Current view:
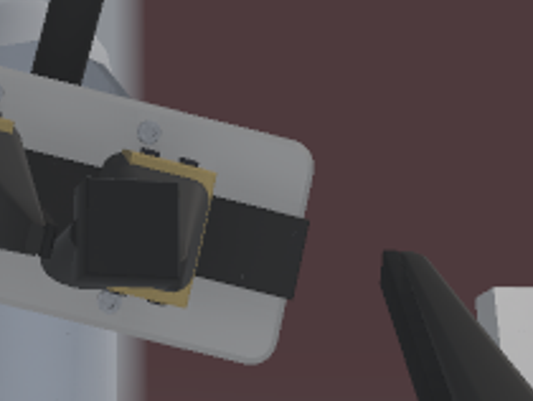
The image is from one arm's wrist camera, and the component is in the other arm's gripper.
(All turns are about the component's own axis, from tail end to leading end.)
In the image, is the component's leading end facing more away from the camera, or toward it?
Toward
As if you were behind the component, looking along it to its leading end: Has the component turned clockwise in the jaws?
Yes
